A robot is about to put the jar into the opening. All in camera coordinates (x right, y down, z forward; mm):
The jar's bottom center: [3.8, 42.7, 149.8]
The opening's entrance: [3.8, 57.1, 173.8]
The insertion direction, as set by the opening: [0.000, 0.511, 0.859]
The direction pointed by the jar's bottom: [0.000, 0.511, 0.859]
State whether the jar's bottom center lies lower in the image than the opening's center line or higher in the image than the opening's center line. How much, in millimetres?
0 mm

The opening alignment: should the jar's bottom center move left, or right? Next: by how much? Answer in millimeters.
0 mm

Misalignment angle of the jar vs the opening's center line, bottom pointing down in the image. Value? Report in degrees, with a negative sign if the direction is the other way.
0
